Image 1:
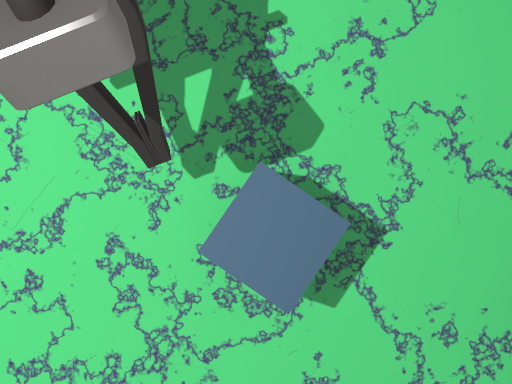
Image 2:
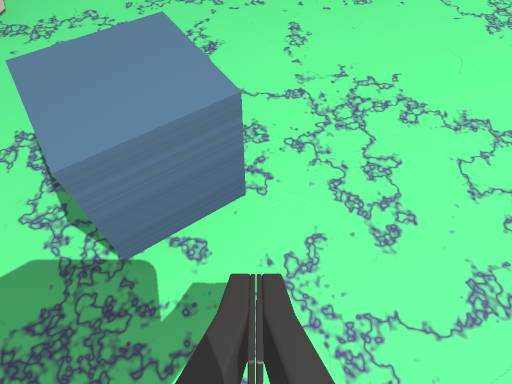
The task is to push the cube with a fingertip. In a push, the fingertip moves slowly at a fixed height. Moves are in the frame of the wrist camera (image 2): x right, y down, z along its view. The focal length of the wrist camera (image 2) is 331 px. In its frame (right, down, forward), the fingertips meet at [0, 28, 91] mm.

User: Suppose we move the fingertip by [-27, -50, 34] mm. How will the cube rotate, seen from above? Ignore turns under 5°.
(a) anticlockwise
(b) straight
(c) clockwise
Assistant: a

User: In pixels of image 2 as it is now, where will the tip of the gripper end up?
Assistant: [184, 134]

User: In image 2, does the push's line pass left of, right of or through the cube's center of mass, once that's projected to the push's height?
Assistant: Right of it

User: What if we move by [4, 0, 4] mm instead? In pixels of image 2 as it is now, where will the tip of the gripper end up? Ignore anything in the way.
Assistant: [271, 291]

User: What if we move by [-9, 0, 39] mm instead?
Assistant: [234, 264]

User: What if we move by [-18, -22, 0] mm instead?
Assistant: [190, 215]

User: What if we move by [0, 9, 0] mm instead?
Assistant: [255, 327]

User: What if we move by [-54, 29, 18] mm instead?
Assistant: [91, 363]

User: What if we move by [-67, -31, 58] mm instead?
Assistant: [106, 186]

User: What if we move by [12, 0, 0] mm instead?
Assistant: [301, 295]
